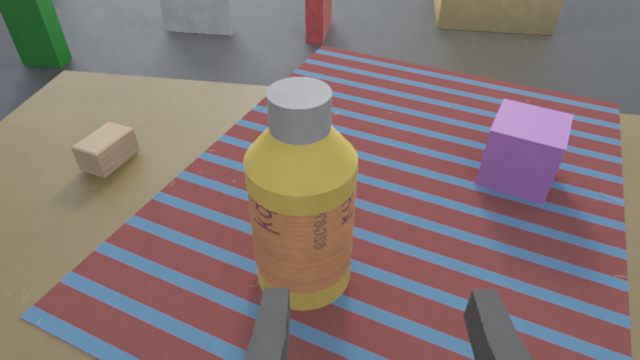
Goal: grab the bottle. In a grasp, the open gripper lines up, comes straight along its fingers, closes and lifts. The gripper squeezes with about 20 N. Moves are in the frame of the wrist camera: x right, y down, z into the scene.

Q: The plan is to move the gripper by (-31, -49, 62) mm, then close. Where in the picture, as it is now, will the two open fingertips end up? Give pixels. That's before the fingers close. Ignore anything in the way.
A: (226, 151) and (350, 153)

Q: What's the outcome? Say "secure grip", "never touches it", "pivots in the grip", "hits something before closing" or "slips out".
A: slips out

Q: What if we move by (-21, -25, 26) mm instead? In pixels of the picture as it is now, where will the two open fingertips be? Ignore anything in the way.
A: (236, 213) and (386, 214)

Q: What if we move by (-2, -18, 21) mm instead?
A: (289, 233) and (443, 235)

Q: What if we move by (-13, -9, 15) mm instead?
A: (253, 263) and (414, 264)
